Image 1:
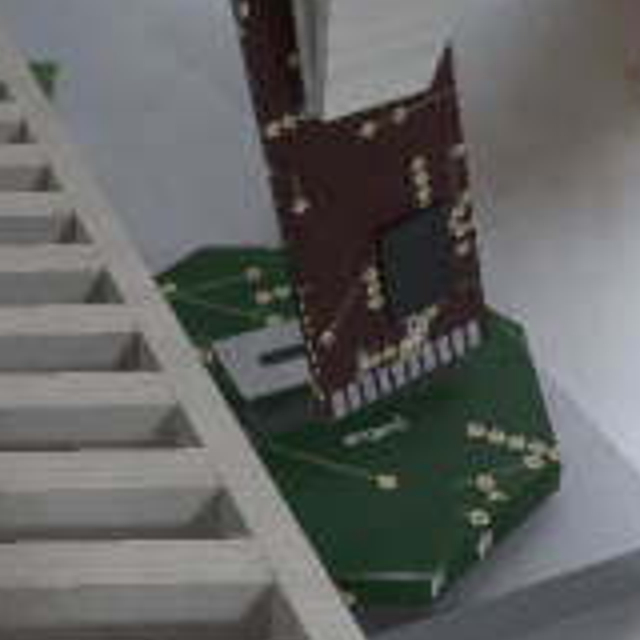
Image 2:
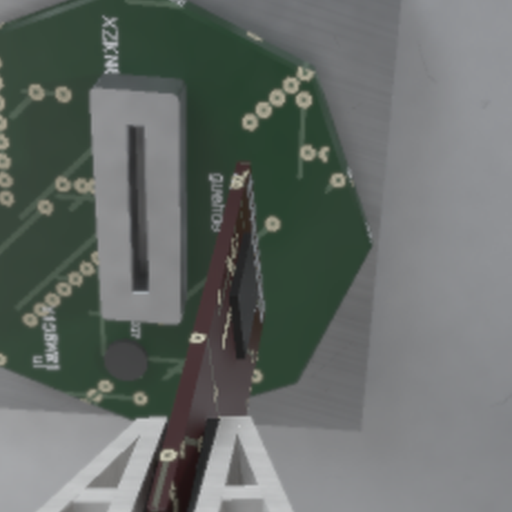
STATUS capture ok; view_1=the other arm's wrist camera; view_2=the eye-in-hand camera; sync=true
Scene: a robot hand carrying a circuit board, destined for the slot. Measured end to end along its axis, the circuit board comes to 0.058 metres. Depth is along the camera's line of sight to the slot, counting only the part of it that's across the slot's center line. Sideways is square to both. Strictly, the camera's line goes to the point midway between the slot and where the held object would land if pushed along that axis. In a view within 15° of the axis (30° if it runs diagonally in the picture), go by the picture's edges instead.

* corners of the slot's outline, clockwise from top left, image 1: x=256, y=356, x=419, y=311, x=427, y=320, x=263, y=366

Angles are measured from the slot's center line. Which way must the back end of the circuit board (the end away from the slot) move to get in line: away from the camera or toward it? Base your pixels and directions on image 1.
Away from the camera

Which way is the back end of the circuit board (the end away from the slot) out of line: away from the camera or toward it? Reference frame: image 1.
Toward it
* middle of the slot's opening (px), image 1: x=342, y=338
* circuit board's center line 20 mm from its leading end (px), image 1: x=382, y=242

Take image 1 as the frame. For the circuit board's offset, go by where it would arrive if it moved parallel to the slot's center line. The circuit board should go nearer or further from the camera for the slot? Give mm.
Further, 13 mm.

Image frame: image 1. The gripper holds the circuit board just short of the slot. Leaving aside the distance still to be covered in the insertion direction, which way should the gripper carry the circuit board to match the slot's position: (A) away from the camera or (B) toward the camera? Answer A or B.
A

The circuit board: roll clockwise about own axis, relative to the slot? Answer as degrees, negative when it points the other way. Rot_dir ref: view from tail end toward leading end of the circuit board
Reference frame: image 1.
-6

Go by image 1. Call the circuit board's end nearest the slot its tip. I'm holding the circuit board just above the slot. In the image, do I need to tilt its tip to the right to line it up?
No
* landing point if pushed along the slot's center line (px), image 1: x=403, y=419
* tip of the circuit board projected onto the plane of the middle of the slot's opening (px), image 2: x=255, y=222
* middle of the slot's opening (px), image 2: x=137, y=213
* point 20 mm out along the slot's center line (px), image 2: x=110, y=276
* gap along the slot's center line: 6 mm
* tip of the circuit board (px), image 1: x=405, y=378
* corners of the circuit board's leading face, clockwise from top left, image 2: x=237, y=160, x=250, y=160, x=265, y=313, x=253, y=313
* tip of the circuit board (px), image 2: x=251, y=241
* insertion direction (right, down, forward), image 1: [0.08, 0.87, 0.49]
